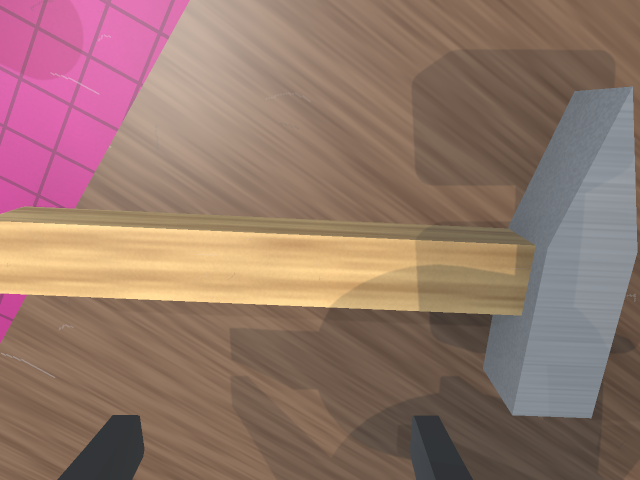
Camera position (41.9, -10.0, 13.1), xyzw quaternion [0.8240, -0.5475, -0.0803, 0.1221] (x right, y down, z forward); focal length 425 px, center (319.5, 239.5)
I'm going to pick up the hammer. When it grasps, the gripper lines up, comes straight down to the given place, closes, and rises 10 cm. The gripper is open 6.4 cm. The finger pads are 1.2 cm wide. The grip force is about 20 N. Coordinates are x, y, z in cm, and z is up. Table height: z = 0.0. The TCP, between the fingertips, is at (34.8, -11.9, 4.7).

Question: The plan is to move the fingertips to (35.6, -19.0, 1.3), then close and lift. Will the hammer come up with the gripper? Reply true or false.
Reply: false

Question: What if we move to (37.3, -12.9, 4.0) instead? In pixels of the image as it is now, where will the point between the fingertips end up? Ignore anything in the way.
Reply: (359, 343)

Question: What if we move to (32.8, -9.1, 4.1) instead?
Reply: (152, 437)
